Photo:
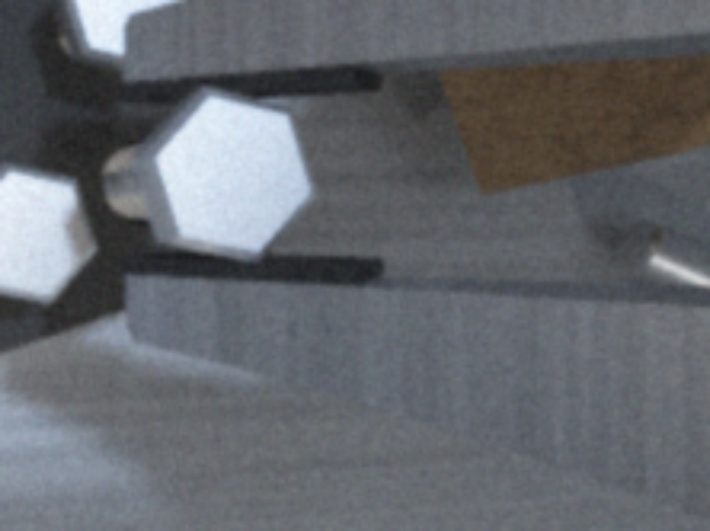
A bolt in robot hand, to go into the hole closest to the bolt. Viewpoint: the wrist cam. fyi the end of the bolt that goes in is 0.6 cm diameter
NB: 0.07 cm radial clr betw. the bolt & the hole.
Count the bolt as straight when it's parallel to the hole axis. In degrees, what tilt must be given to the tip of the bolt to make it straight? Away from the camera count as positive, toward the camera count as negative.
-3°
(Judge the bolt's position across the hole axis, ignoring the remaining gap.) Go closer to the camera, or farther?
Farther.
